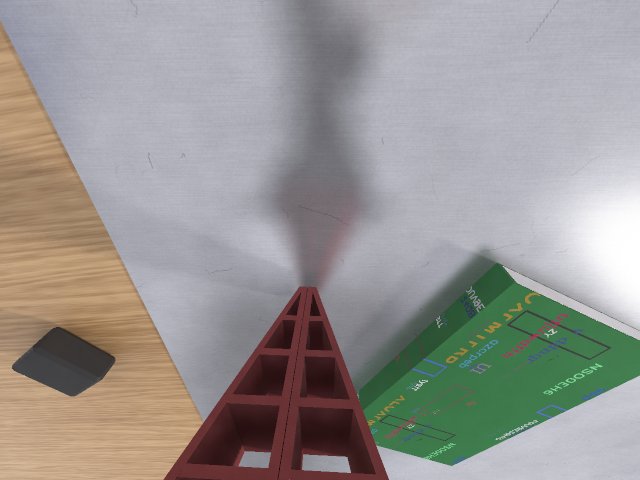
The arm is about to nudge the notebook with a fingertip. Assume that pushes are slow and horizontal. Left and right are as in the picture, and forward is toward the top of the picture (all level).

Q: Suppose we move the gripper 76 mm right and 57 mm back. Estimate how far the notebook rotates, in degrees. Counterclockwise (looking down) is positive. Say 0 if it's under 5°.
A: 0

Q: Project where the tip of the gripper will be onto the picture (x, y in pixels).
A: (445, 376)
